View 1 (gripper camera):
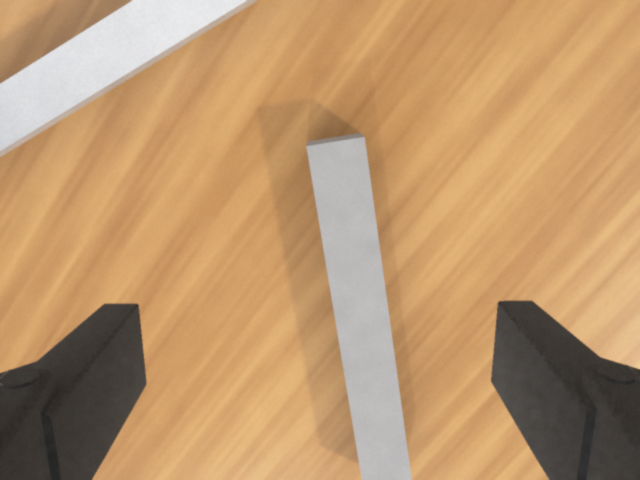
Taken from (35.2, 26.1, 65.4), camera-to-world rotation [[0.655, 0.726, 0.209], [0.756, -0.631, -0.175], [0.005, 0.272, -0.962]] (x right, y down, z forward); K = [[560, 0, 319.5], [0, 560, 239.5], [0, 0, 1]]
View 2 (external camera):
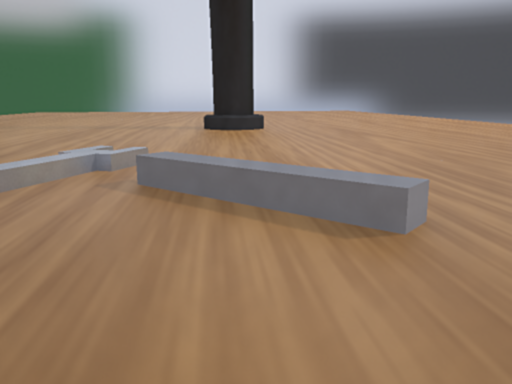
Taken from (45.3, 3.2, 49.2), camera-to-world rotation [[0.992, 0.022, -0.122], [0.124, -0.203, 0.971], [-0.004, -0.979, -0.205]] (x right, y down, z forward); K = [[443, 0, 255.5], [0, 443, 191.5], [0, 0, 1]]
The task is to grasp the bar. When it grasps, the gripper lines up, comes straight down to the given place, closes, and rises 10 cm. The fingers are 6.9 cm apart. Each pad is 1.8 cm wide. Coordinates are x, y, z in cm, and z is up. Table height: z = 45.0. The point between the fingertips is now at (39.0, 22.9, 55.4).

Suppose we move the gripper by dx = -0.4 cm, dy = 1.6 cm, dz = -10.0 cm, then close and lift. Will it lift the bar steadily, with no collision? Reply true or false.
true

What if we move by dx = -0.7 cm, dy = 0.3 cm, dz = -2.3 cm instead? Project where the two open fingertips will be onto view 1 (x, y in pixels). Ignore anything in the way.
(160, 271) and (457, 269)
